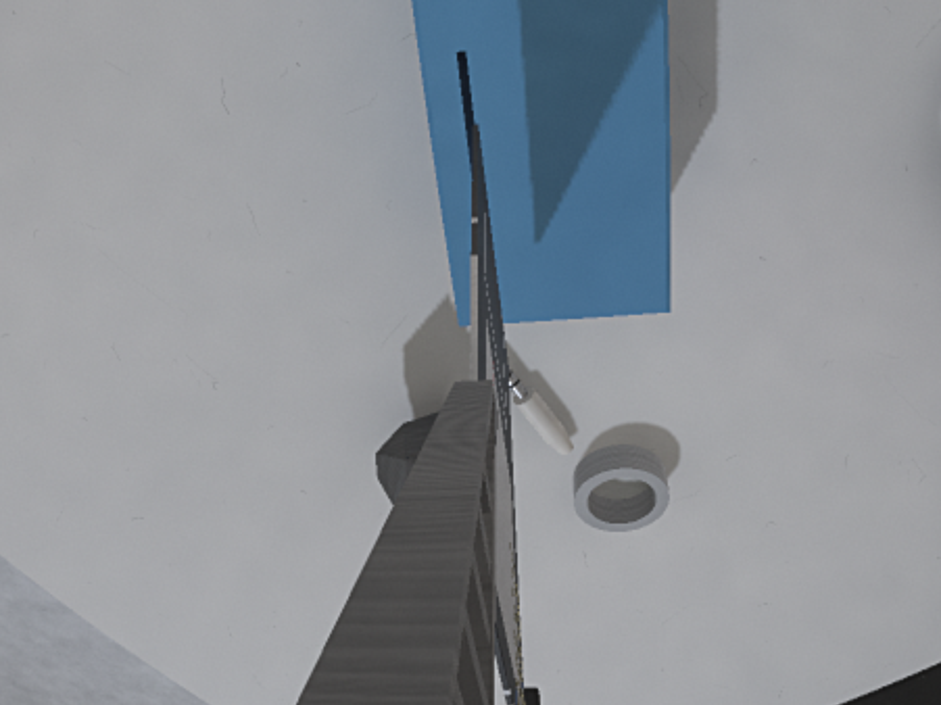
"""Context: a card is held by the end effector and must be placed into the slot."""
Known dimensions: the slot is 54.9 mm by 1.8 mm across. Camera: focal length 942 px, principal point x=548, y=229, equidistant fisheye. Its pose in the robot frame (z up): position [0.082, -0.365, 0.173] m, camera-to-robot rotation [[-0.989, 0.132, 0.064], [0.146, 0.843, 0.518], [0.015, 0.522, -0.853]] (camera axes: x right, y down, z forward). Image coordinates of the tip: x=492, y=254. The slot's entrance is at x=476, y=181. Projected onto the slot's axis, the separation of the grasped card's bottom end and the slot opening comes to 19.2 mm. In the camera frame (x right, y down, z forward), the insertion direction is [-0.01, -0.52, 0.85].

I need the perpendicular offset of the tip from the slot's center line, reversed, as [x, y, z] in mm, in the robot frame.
[2.9, -5.3, 0.0]
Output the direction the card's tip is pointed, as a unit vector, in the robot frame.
[0.04, -0.05, -1.00]
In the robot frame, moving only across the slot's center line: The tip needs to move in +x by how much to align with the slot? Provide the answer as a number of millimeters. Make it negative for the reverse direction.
3
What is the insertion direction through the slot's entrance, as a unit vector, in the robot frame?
[0.00, 0.00, -1.00]
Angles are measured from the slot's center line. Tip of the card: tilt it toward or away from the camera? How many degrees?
Away, 2.0°
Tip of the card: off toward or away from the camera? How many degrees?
Toward, 2.0°
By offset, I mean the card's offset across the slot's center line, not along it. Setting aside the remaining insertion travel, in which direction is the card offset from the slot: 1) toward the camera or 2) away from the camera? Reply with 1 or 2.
2
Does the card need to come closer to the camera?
Yes.
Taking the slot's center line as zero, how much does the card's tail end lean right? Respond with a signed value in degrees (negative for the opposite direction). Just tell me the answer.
2.9
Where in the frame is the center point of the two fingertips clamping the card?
x=505, y=574
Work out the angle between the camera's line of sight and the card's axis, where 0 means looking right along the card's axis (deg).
35.2°
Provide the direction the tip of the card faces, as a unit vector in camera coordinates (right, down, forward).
[-0.06, -0.55, 0.83]
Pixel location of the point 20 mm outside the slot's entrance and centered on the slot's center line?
x=471, y=234
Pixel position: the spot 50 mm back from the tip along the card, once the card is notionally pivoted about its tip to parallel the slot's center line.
x=479, y=447
